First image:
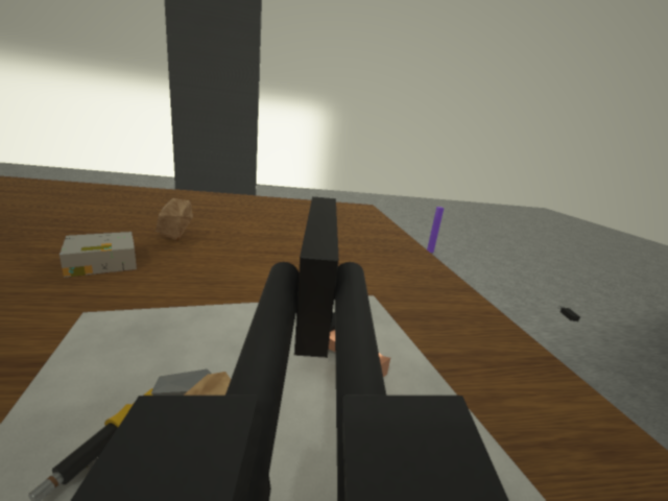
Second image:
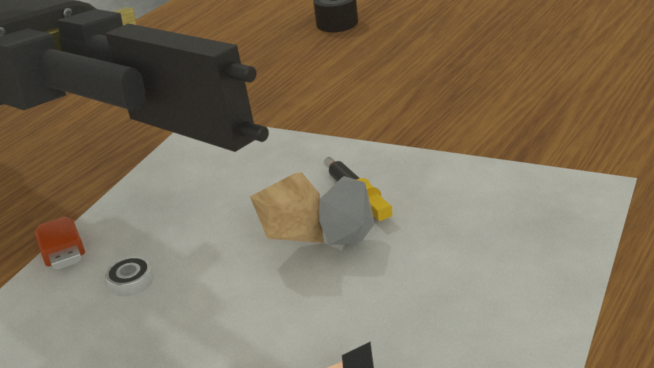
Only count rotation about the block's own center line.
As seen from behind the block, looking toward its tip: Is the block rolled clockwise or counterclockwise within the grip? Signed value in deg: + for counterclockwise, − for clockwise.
-5

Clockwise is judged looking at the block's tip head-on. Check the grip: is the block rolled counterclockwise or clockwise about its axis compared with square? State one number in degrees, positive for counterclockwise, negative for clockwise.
5

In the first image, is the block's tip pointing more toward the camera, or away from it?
away

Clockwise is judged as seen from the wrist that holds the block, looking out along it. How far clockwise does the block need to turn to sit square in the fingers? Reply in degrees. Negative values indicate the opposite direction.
-5

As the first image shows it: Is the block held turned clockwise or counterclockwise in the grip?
clockwise
